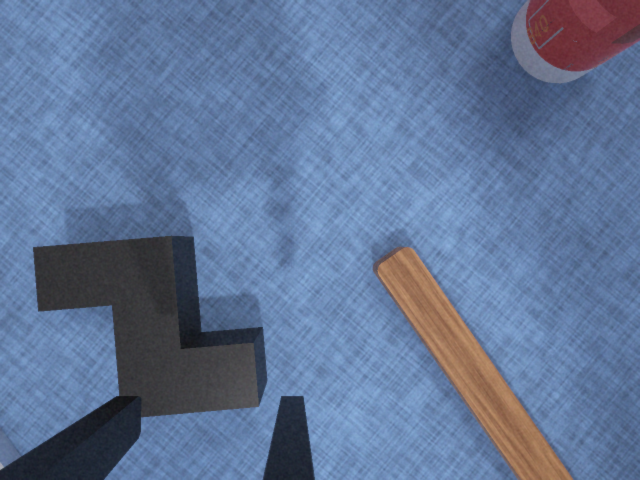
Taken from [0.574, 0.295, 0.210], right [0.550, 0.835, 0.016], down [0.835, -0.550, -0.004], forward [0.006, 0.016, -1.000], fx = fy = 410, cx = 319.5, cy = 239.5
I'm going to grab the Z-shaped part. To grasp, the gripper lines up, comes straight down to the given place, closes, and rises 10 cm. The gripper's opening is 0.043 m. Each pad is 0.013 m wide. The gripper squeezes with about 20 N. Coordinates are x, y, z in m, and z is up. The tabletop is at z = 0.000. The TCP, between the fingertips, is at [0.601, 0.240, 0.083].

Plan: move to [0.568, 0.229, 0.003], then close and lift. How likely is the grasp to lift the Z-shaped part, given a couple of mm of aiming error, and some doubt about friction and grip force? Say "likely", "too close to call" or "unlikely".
unlikely

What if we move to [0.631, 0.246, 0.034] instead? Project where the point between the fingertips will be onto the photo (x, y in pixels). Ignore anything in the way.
[291, 417]

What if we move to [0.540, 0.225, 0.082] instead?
[64, 274]

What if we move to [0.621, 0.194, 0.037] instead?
[173, 467]

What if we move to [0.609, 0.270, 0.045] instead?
[309, 348]

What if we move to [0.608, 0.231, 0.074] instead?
[206, 434]

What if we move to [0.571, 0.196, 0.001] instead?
[147, 344]
